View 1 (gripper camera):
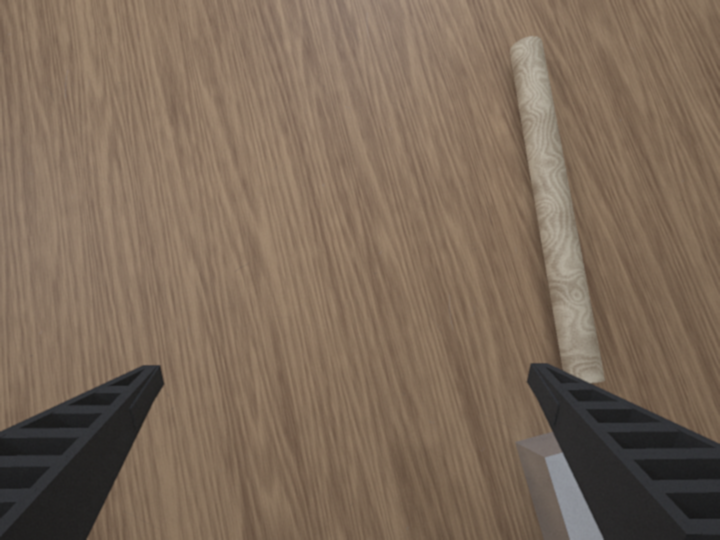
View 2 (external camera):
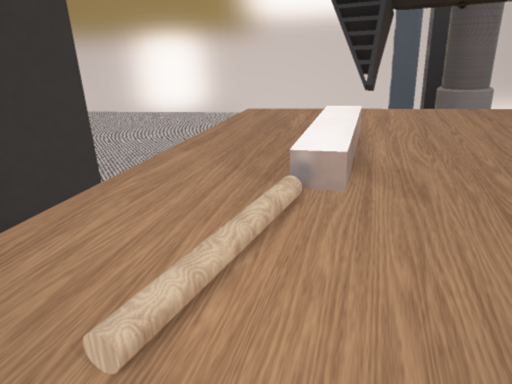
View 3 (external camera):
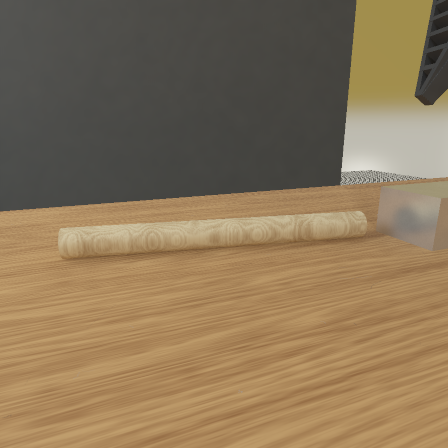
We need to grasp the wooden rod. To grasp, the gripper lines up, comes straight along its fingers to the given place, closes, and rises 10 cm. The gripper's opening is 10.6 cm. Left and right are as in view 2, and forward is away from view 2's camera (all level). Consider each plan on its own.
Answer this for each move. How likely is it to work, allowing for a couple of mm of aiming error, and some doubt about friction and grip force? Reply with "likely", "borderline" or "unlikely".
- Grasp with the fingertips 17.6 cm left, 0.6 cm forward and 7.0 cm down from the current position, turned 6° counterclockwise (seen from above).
unlikely
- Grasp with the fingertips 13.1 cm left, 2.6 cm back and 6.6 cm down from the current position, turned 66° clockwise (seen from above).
unlikely
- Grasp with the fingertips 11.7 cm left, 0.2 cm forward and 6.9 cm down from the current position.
likely
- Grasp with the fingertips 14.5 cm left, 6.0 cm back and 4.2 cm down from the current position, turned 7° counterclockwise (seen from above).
unlikely
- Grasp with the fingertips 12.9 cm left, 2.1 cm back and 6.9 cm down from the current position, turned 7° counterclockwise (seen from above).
likely
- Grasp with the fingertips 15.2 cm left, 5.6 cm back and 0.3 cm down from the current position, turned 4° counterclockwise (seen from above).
unlikely
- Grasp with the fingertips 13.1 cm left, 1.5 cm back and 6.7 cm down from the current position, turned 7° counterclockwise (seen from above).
borderline
